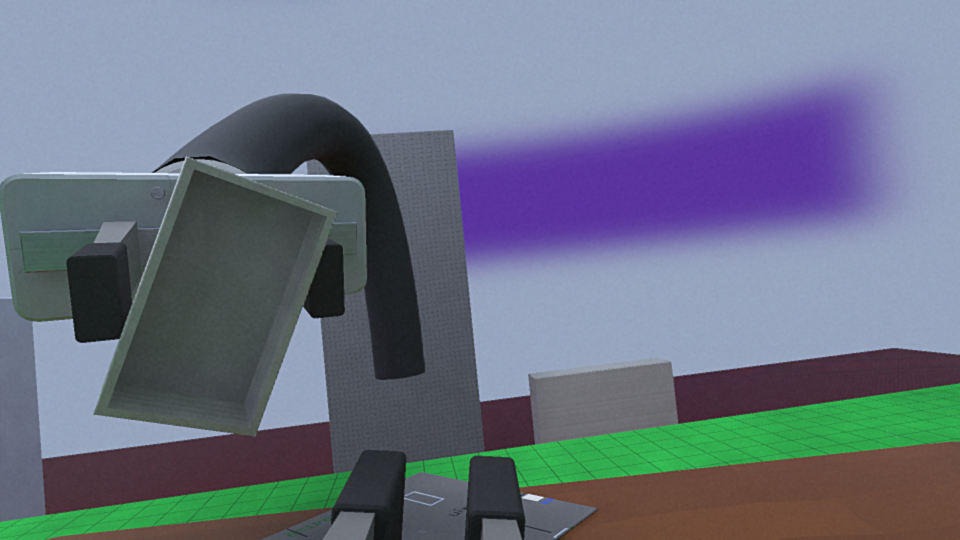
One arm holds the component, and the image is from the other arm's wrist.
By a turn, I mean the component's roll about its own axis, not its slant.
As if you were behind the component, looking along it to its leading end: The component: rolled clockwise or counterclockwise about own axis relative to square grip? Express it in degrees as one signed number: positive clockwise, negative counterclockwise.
-21
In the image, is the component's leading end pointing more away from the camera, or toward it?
Toward
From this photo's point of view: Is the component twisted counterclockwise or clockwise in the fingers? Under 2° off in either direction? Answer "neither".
Clockwise
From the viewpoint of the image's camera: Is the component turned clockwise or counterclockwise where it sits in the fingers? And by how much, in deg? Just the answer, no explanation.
Clockwise, 21°
